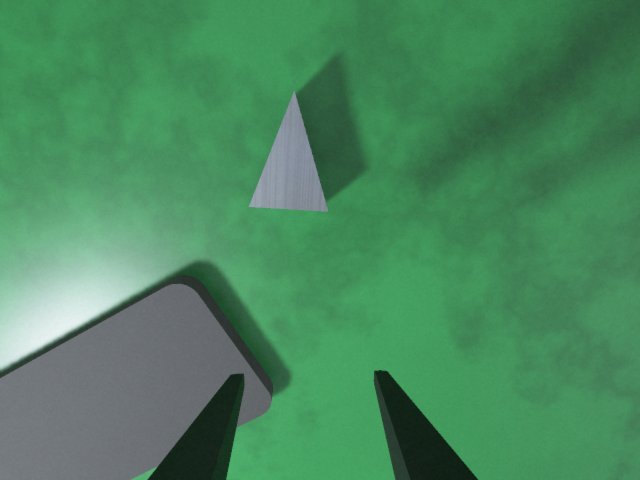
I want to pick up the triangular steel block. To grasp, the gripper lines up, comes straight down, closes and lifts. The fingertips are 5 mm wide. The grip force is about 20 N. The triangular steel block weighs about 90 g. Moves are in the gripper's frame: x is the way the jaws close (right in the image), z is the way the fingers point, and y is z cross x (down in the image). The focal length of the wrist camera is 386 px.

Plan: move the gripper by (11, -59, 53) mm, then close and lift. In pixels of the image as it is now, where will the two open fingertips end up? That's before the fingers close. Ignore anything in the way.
(284, 170) and (385, 169)

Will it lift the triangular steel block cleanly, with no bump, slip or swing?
No
